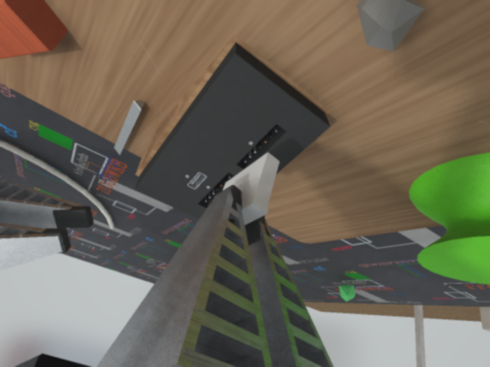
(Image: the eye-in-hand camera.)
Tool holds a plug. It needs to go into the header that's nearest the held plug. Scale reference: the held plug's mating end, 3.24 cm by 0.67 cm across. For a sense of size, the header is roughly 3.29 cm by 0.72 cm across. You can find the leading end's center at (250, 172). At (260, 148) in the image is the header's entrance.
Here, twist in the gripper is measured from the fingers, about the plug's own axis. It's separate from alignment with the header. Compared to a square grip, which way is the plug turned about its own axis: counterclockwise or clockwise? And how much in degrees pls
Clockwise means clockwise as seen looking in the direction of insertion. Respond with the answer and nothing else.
counterclockwise, 12.6°

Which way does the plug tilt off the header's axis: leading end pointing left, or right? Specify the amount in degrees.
right, 15.8°

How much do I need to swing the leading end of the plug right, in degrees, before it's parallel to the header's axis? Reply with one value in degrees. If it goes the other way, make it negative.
-15.8

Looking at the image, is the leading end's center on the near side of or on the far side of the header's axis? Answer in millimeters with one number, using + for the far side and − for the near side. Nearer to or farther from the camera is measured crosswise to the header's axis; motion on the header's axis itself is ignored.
-3.9

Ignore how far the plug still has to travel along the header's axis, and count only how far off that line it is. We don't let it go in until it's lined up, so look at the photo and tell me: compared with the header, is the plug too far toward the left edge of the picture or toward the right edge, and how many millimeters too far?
Toward the left edge, 5.4 mm

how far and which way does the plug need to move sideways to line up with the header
5.4 mm right
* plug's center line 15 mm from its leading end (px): (242, 196)
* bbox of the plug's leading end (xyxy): [225, 151, 279, 189]
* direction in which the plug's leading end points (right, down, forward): [0.26, -0.73, 0.64]
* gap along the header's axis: 22.6 mm
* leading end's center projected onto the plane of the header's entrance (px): (249, 143)
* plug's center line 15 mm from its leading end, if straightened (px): (251, 195)
